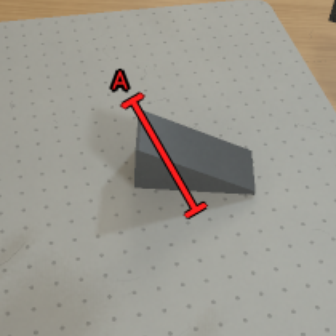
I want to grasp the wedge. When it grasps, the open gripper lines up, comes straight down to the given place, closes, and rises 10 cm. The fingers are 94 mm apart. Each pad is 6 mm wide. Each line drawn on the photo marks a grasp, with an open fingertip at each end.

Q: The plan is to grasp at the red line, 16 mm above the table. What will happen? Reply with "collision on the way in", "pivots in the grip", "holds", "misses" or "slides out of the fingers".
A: holds
